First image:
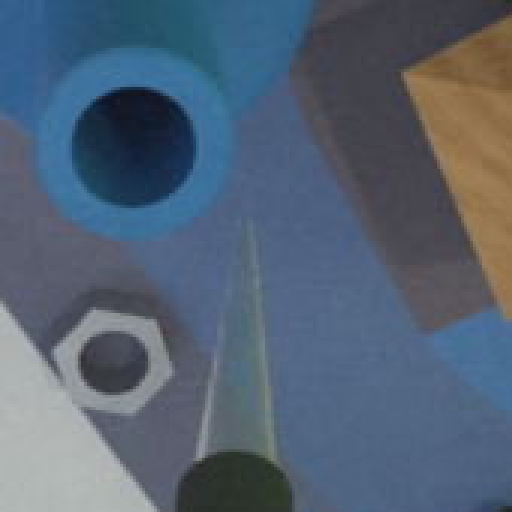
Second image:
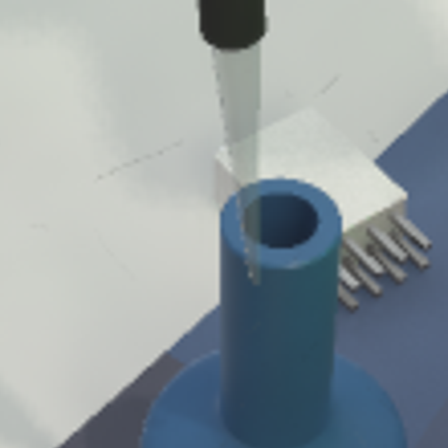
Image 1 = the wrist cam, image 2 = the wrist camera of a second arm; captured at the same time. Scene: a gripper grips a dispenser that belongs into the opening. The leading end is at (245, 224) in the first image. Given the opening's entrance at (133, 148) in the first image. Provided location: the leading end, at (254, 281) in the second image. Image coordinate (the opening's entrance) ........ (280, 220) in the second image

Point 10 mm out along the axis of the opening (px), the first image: (136, 197)
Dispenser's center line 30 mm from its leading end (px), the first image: (237, 421)
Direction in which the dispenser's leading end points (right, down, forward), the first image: [0.11, -0.57, 0.81]
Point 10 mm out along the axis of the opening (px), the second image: (282, 165)
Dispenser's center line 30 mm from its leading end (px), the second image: (239, 95)
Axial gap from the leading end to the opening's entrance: 0.2 mm
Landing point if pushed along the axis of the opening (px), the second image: (254, 282)
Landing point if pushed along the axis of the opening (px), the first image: (245, 223)

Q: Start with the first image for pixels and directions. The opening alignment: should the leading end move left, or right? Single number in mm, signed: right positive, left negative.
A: -7.8

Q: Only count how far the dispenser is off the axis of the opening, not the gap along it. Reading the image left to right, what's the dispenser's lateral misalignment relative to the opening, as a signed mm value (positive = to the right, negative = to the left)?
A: +7.8 mm

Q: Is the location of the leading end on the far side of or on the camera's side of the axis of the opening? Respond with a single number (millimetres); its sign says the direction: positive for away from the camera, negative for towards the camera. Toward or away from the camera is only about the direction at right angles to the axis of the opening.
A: 7.2

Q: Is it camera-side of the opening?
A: No.

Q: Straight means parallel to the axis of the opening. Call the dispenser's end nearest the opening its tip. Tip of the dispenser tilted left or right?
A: Right

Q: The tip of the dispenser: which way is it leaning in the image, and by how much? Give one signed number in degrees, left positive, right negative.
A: -5.0°

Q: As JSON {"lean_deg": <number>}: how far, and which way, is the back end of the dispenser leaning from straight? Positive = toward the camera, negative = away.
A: {"lean_deg": -1.9}

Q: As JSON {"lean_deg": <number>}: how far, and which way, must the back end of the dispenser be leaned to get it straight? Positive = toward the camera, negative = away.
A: {"lean_deg": 1.9}

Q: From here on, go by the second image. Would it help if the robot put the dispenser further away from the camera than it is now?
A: Yes

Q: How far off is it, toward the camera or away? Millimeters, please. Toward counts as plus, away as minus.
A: +10.2 mm
